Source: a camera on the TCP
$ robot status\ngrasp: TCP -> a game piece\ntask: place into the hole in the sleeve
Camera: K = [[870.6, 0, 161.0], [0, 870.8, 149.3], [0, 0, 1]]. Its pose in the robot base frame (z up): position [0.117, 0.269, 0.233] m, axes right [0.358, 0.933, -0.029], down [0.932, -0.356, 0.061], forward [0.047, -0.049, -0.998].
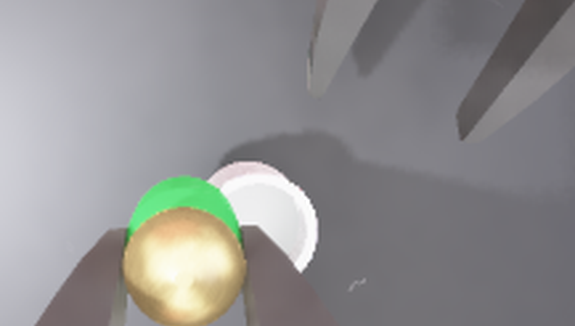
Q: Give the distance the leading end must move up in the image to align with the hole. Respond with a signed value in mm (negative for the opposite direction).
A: -3.3

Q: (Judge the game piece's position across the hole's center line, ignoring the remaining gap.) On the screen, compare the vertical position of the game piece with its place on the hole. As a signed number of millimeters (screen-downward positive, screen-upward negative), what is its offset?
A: -3.3 mm

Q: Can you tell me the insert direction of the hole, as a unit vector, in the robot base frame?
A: [0.00, 0.00, -1.00]

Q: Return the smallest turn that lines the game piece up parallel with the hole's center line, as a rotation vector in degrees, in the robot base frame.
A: [0, 0, 0]

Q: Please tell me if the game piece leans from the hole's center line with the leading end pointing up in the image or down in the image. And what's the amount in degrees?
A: 0 deg

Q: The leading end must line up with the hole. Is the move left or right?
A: right

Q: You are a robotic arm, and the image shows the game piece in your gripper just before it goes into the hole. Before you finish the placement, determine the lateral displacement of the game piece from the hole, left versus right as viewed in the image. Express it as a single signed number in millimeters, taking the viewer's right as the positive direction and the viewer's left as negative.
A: -16.9 mm

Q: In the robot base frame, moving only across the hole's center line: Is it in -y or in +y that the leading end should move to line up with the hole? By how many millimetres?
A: +y, 14.6 mm

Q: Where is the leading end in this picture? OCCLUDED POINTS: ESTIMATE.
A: (184, 228)

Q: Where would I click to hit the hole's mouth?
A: (258, 231)

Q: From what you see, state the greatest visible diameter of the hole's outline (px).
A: 97 px

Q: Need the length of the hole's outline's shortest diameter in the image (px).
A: 95 px

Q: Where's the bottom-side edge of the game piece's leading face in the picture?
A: (184, 277)

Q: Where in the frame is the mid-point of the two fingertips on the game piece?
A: (184, 248)

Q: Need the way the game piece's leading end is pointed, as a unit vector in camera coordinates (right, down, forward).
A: [0.03, -0.06, 1.00]

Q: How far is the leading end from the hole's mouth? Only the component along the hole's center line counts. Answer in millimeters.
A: Hard to tell when looking along the axis: roughly 4 to 25 mm. A look from the side would settle it.

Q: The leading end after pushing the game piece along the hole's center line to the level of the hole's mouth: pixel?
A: (184, 216)
